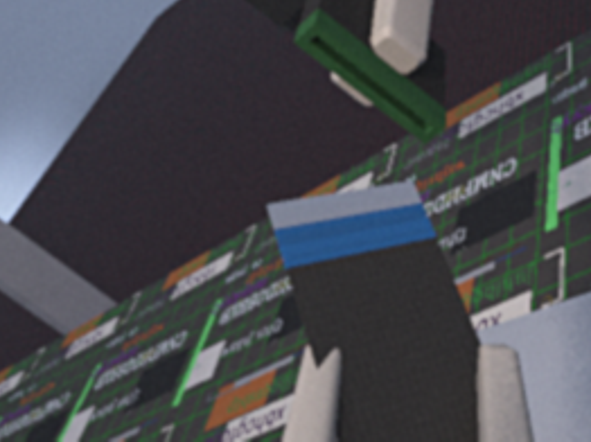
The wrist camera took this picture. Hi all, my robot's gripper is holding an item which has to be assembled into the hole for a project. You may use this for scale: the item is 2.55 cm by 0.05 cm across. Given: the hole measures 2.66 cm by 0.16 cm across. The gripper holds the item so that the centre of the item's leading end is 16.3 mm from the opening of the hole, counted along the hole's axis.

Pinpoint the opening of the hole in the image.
[371, 85]

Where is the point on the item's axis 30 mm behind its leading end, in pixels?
[415, 389]

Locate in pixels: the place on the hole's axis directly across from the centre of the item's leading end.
[364, 149]

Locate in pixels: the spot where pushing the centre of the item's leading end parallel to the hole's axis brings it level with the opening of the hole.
[353, 126]

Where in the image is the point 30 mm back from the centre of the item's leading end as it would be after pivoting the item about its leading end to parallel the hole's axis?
[319, 362]

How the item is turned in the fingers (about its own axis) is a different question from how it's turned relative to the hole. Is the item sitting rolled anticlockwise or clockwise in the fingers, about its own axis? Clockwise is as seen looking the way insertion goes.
Clockwise

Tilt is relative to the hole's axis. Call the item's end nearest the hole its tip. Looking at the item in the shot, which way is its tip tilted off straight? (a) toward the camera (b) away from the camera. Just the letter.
a

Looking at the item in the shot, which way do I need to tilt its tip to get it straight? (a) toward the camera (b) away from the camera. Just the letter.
b

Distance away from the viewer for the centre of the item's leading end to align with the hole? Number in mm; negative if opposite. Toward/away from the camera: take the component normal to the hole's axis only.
-8.9

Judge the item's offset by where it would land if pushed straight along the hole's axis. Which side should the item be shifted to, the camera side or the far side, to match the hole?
The camera side, 8.9 mm.

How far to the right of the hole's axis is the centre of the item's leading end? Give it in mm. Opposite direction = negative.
-2.2

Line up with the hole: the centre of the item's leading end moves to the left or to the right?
Right

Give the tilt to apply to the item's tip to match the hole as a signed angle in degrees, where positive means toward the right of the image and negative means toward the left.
+26.3°

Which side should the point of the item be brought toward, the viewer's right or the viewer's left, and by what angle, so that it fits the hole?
The viewer's right, 26.3°

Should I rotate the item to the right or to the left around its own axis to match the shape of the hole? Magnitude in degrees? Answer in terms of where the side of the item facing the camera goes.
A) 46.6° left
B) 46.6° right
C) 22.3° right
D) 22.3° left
C
